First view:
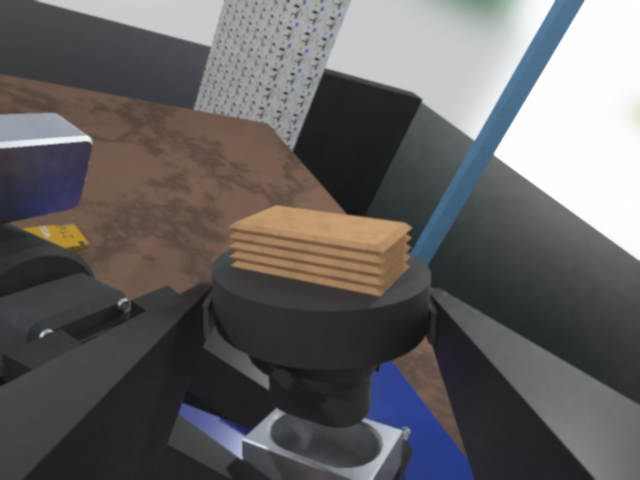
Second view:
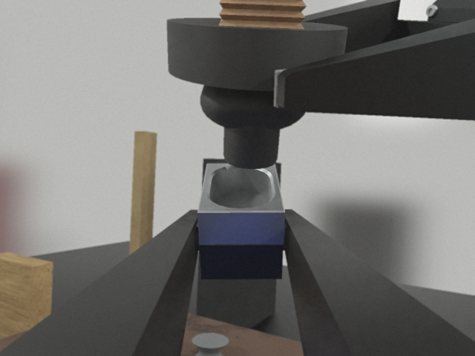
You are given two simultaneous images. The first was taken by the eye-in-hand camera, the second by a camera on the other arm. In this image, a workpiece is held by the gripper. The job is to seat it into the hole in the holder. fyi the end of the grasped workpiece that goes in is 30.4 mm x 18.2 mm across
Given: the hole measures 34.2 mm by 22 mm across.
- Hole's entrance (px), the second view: (240, 184)
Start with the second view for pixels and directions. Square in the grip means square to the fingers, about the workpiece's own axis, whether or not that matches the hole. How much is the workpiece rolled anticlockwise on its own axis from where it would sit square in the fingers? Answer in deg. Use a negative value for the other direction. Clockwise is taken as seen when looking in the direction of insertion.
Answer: -26
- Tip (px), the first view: (319, 402)
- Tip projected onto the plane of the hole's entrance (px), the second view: (249, 184)
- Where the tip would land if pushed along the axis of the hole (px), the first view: (318, 439)
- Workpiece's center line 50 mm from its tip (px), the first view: (320, 237)
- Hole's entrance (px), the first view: (324, 434)
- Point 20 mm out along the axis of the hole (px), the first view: (325, 374)
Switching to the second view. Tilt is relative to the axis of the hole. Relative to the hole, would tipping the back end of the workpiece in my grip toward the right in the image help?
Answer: No
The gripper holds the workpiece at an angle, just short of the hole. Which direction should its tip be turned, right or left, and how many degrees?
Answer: Right, 3 degrees
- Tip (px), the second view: (249, 153)
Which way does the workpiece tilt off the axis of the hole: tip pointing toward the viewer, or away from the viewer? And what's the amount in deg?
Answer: 0 deg
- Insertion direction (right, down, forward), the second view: [0.01, 0.91, 0.42]
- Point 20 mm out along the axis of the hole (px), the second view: (240, 131)
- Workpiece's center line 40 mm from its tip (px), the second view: (256, 30)
